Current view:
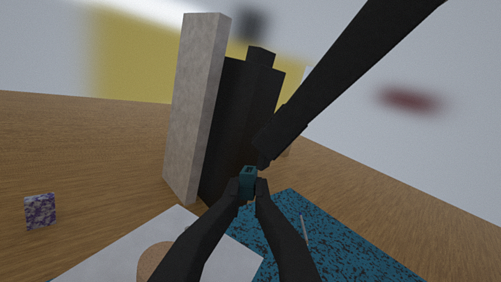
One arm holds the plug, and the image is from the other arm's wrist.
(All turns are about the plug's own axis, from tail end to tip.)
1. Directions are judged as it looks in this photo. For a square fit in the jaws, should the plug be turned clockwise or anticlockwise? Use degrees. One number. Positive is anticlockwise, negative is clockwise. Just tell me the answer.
14.3
